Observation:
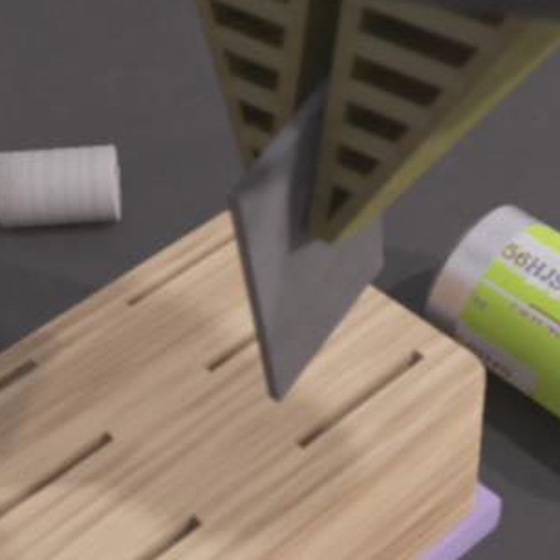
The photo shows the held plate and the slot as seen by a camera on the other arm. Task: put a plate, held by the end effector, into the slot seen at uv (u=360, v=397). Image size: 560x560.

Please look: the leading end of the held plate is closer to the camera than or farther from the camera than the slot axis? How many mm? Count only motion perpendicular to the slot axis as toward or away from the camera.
closer, 9 mm
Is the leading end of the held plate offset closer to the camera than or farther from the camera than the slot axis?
closer
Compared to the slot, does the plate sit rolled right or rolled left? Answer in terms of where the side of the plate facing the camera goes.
right
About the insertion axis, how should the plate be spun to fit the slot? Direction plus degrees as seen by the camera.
CW 13°
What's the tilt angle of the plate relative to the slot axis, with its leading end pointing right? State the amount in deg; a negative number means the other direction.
1
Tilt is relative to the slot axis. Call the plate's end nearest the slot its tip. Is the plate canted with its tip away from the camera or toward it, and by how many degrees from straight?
Tip away from the camera, 12°
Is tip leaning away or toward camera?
away
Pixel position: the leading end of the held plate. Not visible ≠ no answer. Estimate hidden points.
(327, 330)
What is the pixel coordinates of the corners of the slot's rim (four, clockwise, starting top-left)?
(292, 440), (415, 349), (426, 357), (303, 449)
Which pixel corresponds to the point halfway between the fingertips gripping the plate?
(311, 217)
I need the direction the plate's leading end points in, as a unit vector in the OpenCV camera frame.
[0.17, 0.53, 0.83]
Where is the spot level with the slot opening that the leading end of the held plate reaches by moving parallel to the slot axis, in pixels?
(334, 435)
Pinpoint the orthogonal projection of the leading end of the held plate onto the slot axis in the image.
(357, 292)
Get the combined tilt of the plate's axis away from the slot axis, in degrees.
12°
